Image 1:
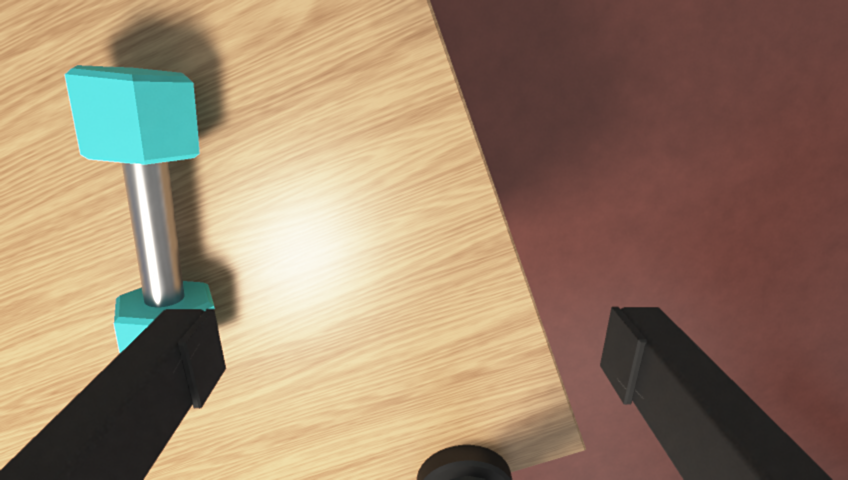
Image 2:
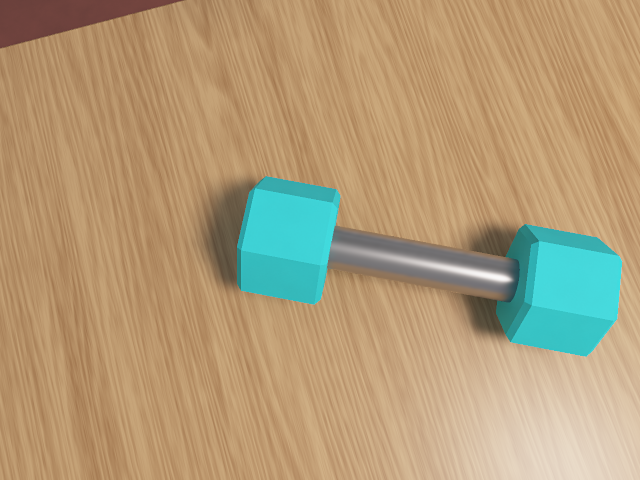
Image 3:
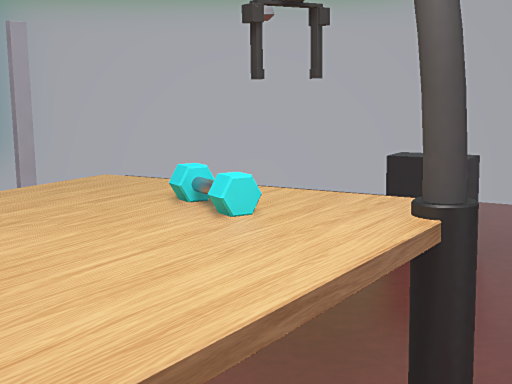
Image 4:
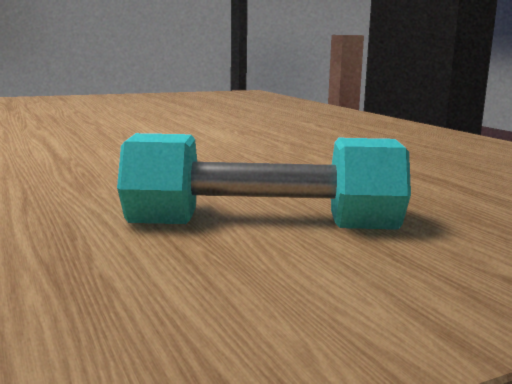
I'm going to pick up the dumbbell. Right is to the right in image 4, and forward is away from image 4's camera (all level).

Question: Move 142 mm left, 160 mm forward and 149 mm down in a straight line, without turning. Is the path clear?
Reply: Yes.
